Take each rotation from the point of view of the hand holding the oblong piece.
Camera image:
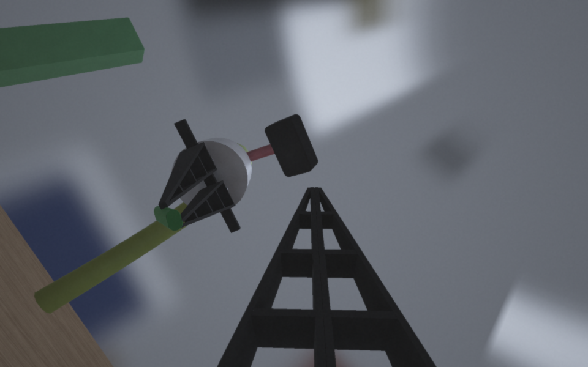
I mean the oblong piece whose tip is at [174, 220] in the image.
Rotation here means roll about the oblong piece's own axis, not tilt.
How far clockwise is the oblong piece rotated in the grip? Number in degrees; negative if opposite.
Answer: -13
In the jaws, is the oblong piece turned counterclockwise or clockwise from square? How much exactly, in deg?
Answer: counterclockwise, 13°
